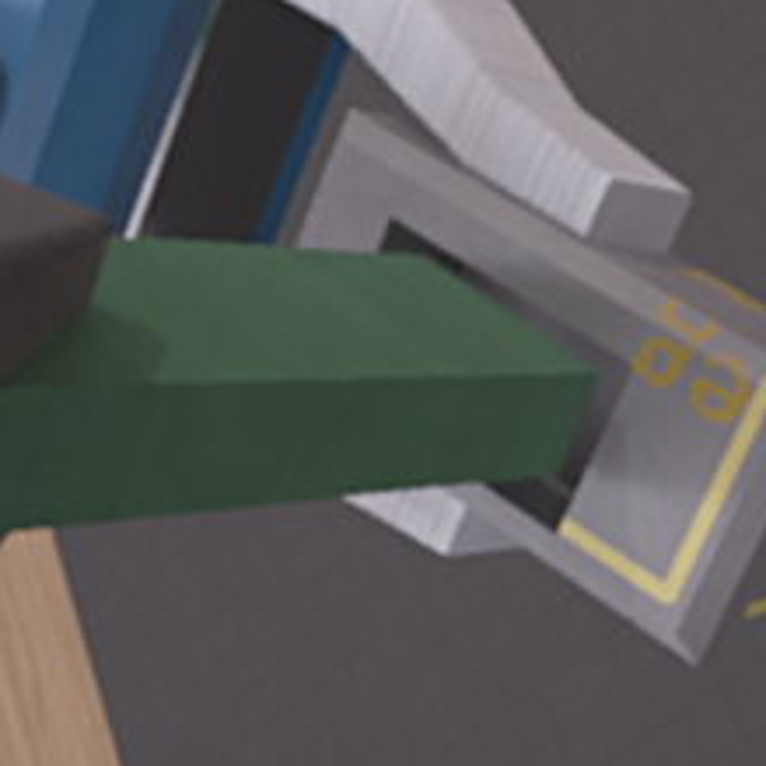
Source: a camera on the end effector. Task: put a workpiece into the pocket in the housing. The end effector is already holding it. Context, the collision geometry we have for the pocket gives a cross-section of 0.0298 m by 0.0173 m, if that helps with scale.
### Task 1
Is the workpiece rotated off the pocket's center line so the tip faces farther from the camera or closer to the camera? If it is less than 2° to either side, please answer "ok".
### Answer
Closer

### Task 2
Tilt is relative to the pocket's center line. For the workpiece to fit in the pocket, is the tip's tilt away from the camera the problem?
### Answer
No

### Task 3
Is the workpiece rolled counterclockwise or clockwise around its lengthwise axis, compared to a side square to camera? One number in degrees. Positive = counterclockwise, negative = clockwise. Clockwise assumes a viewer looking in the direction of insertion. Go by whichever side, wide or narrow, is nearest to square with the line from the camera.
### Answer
-29

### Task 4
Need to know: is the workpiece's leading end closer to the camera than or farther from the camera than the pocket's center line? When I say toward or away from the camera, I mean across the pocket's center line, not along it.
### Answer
Closer

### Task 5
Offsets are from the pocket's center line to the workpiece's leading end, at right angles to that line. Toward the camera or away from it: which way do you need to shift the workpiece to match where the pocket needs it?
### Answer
Away

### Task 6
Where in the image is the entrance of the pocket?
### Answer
(471, 372)

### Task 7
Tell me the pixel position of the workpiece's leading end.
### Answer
(493, 362)

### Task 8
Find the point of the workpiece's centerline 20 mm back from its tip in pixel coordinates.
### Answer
(333, 364)

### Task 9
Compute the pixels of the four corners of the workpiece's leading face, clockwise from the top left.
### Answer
(430, 264), (597, 375), (559, 464), (397, 350)

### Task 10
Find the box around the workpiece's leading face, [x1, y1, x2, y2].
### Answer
[397, 264, 597, 464]

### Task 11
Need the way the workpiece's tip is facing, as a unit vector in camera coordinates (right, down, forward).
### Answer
[0.54, -0.02, 0.84]

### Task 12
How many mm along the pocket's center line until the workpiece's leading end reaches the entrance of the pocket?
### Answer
1 mm

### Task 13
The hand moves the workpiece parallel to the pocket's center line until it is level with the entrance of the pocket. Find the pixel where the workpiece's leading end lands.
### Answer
(500, 362)

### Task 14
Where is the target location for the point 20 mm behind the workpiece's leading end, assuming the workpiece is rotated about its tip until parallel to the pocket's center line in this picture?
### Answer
(349, 364)
